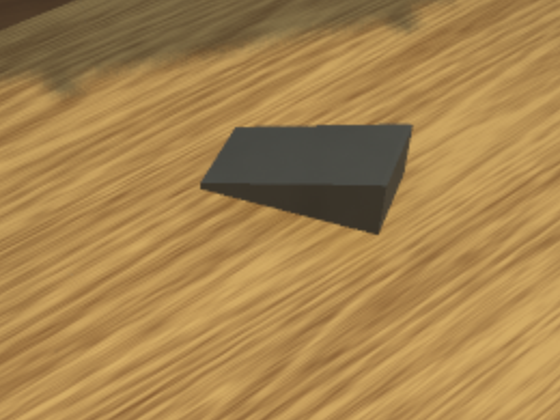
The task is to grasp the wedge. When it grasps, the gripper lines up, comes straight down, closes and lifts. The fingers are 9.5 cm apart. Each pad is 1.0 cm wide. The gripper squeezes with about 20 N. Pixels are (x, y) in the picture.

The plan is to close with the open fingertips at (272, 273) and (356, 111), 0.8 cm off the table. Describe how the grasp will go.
It's held firmly, and lifts cleanly.
